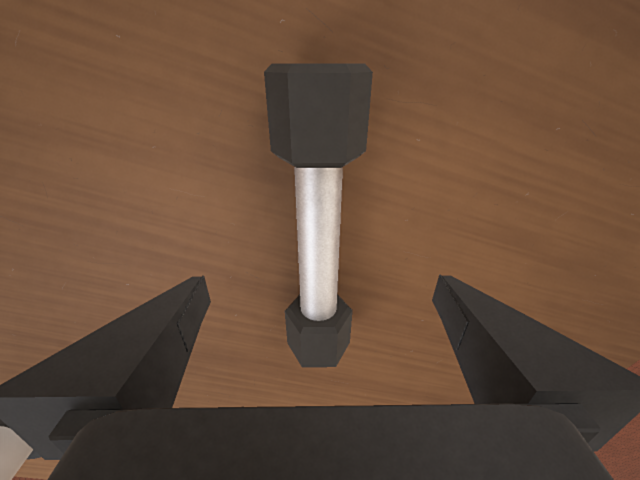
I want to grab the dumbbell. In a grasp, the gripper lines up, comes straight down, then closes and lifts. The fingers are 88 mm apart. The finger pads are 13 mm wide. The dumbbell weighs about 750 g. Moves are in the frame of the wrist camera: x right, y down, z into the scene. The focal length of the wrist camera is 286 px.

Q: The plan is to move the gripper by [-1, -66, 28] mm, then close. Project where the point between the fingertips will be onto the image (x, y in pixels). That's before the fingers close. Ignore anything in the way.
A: [319, 142]

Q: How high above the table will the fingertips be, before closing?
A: 17 mm

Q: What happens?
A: It swings in the fingers, since they grip too far from its center of mass.

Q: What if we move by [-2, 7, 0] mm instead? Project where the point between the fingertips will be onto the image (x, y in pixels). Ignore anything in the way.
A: [317, 307]

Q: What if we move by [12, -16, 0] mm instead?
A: [354, 248]
